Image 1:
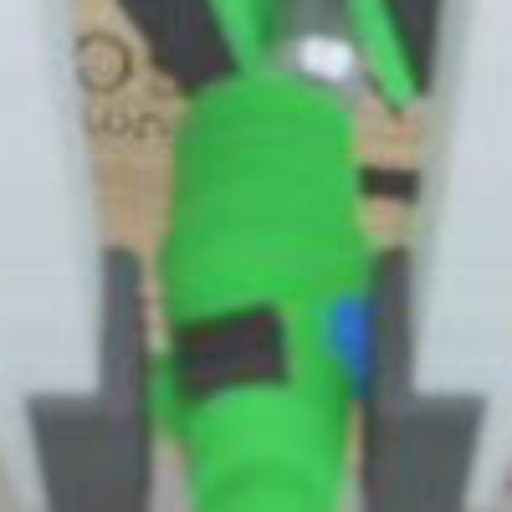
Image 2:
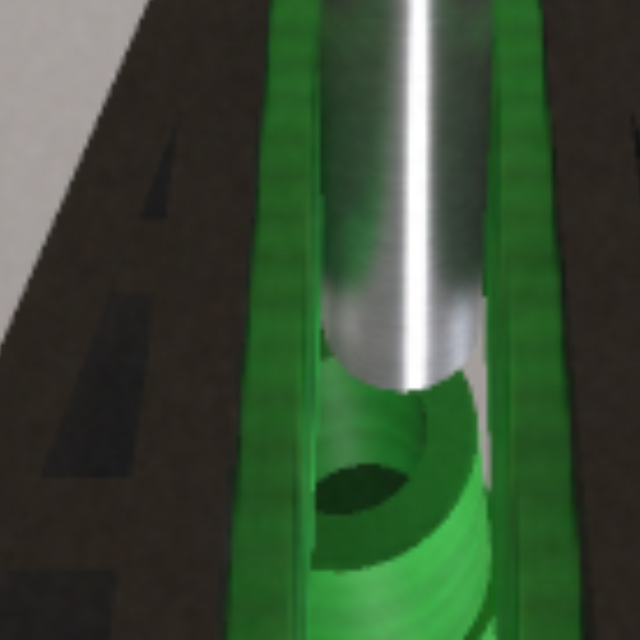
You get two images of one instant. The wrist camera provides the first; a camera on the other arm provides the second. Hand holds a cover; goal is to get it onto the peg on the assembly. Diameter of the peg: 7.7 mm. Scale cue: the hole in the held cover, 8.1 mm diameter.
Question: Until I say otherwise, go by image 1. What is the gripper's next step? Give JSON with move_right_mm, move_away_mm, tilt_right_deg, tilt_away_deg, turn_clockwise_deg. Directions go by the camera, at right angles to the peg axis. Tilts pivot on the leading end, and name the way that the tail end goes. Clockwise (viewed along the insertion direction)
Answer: {"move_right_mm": 3.0, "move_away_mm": 0.0, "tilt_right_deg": -5, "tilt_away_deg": 1, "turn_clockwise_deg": 0}
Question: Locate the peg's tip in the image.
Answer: (311, 94)
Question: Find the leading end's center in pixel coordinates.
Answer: (262, 144)
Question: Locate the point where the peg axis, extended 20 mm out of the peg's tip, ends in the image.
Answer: (290, 292)
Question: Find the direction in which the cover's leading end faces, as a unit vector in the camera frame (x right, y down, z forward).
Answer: [0.00, -0.76, 0.65]
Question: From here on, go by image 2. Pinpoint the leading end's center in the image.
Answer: (345, 432)
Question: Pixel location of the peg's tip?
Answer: (402, 335)
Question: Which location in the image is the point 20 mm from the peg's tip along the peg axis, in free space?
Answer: (399, 566)
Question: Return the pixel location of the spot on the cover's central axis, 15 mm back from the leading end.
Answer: (370, 592)
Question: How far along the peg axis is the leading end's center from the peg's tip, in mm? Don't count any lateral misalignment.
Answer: 6.0 mm
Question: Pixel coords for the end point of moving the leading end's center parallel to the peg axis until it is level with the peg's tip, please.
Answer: (344, 359)
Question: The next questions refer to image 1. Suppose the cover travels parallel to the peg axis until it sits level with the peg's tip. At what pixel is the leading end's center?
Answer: (269, 89)
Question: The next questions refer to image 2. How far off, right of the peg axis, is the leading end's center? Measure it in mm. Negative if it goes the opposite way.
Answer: -2.8
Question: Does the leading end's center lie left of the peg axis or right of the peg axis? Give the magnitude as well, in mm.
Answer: Left, 2.8 mm
